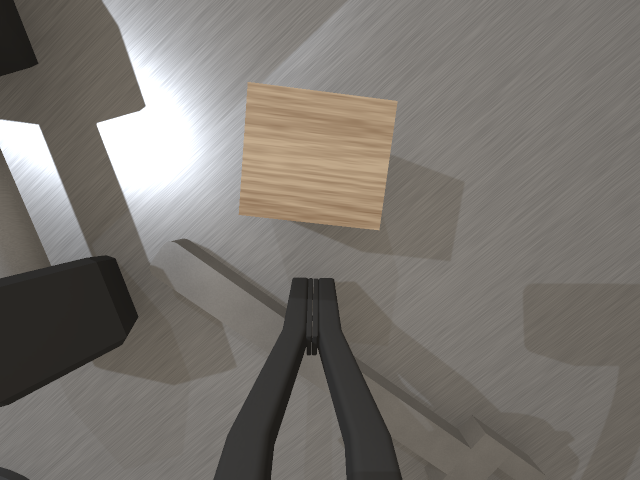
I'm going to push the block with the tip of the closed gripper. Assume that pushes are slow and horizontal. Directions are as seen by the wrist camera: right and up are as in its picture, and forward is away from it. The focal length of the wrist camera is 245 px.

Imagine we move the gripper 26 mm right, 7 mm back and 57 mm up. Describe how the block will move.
It slides, and turns counterclockwise by about 40° (seen from above).

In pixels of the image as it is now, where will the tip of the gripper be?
[363, 182]

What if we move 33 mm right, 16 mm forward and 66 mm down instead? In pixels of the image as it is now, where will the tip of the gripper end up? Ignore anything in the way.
[368, 390]

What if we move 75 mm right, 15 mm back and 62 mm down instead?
[465, 423]

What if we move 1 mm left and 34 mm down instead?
[312, 351]

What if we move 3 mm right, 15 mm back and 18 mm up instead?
[319, 257]
